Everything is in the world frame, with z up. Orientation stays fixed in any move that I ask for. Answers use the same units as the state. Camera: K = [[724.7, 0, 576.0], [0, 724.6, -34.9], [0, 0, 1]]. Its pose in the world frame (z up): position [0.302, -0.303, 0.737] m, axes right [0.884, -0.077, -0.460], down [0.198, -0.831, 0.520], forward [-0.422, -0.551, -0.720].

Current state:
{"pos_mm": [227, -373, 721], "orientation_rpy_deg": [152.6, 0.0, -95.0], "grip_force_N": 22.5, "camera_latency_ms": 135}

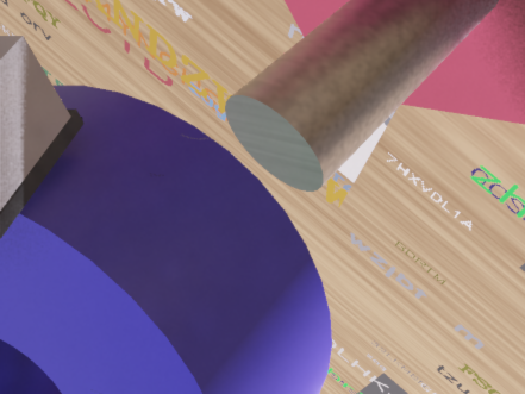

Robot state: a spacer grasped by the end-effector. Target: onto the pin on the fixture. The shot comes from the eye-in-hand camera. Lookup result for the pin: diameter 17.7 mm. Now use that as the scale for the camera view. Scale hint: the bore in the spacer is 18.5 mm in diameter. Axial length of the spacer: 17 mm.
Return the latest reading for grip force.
22.5 N
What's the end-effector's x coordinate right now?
227 mm
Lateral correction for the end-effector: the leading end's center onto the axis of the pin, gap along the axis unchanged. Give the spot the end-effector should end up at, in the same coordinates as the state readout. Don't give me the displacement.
[226, -373, 721]
